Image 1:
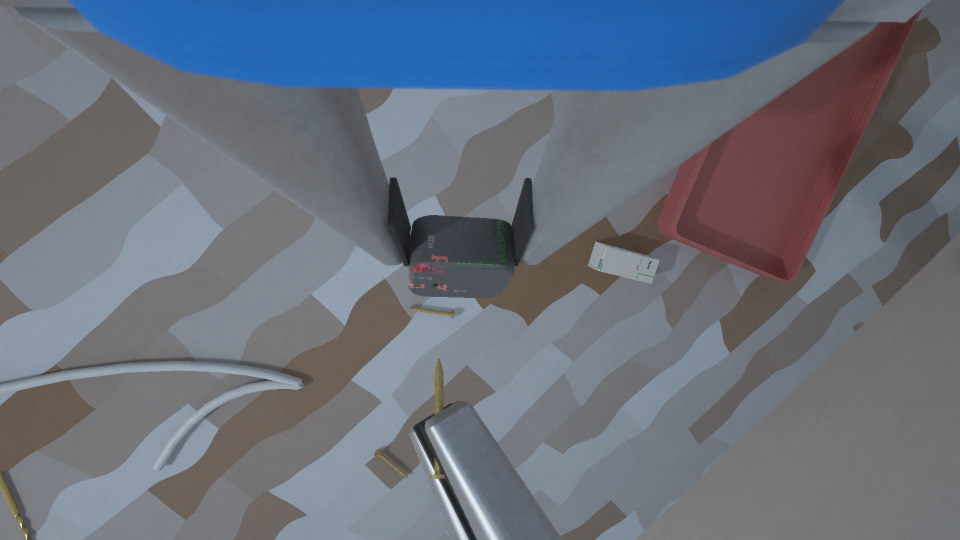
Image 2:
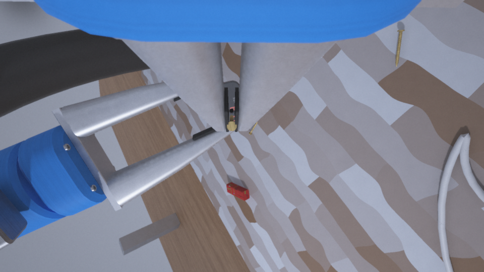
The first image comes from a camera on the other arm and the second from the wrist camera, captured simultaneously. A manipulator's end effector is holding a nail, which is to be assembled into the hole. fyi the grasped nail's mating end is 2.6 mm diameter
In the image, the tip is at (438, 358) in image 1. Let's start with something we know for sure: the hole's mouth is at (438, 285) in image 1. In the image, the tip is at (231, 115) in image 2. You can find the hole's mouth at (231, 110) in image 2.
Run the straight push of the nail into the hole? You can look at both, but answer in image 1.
Yes. It's lined up and straight, so guide it straight in.
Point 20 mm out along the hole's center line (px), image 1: (438, 348)
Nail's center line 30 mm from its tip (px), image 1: (439, 468)
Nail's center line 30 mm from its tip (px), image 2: (231, 125)
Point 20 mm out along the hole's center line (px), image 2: (231, 115)
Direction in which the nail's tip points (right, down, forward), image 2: [-0.04, -0.24, 0.97]
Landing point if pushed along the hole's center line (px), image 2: (231, 110)
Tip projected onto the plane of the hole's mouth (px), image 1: (438, 285)

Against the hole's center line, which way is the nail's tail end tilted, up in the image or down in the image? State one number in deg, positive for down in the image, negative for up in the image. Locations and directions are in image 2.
0

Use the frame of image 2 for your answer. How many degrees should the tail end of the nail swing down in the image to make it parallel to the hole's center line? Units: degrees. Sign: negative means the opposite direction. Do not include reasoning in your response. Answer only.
0
